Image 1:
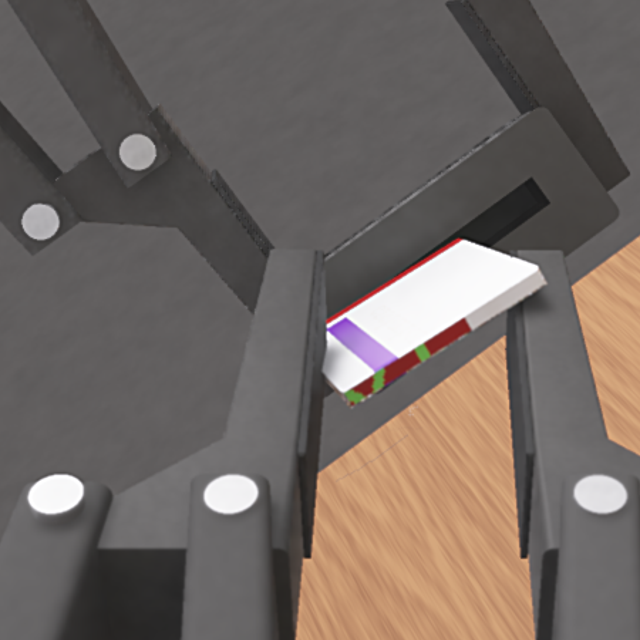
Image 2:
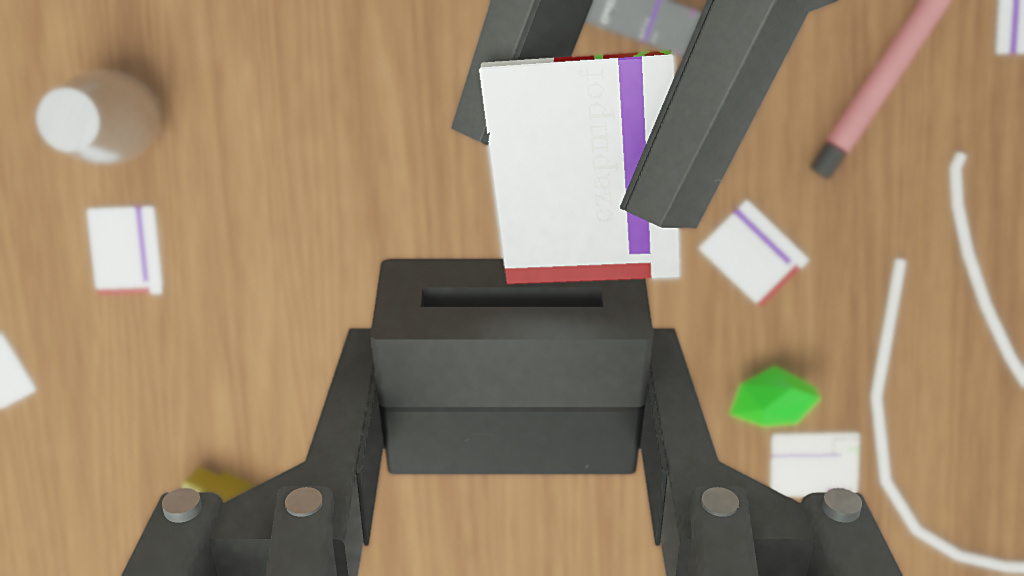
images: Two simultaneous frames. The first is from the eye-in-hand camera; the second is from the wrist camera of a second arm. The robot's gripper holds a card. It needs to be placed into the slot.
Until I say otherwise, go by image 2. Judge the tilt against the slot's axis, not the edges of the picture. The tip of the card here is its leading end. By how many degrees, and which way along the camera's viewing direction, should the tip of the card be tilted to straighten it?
9° away from the camera
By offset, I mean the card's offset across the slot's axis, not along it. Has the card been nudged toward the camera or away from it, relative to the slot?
Toward it
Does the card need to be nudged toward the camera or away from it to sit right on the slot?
Away from it
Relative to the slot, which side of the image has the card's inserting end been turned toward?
Right
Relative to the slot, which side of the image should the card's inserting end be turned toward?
Left
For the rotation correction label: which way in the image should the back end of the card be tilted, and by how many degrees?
Right, 7°
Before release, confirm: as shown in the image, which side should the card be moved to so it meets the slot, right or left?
Left
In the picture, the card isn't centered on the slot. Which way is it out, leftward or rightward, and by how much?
Rightward, 11 mm
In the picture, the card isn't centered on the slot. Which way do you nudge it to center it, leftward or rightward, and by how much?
Leftward, 11 mm
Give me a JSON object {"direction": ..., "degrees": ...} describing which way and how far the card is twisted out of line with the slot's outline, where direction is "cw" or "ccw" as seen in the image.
{"direction": "cw", "degrees": 5}
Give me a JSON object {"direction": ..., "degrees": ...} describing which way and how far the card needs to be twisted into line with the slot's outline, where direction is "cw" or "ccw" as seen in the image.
{"direction": "ccw", "degrees": 5}
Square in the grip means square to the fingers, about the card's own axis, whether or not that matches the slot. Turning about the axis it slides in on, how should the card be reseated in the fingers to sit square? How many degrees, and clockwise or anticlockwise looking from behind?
30 degrees clockwise
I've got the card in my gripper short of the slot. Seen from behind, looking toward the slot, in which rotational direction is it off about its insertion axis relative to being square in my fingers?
Counter-clockwise
